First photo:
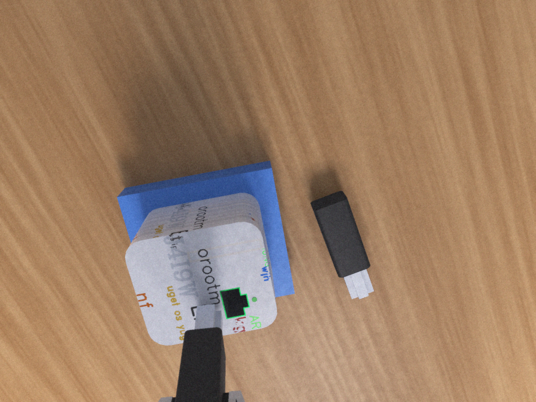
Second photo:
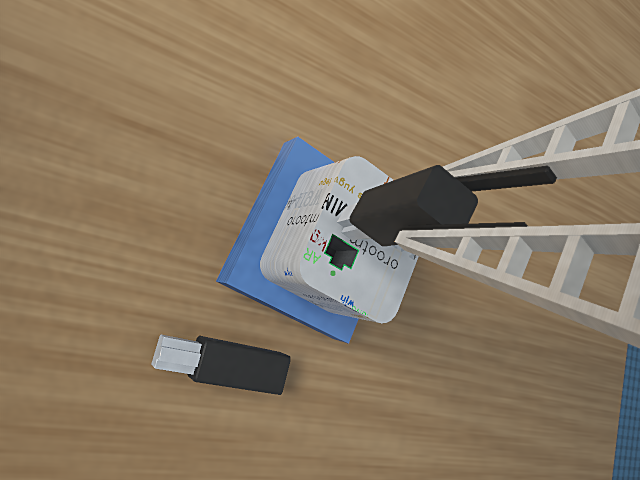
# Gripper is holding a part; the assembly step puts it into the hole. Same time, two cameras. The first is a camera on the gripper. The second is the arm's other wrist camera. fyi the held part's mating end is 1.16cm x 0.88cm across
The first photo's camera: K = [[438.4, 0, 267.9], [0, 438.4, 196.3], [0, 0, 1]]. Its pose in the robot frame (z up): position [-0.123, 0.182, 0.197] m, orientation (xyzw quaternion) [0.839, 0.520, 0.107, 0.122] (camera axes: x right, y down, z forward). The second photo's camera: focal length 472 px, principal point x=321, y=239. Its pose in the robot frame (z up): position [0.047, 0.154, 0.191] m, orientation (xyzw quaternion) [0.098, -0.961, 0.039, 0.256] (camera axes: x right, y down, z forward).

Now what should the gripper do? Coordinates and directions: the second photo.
Swing the part's tail end 3° down in the image and 6° away from the camera, pivoting on its tip. Roll it 6° counterclockwise, as seen from its tail end. Shift the part 10 mm down in the image and 4 mm towards the camera. Then guide it straight in.
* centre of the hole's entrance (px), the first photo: x=232, y=303
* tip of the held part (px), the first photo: x=207, y=316
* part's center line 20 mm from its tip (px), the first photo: x=204, y=355
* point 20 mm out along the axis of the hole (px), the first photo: x=231, y=334
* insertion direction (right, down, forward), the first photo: [-0.05, -0.32, 0.95]
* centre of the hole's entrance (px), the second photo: x=341, y=251
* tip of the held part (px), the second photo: x=353, y=223
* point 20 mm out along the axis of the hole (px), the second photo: x=375, y=251
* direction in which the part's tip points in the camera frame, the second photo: [-0.40, 0.08, 0.91]
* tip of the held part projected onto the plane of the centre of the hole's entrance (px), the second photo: x=348, y=224
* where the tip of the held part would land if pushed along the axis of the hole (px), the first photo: x=208, y=312
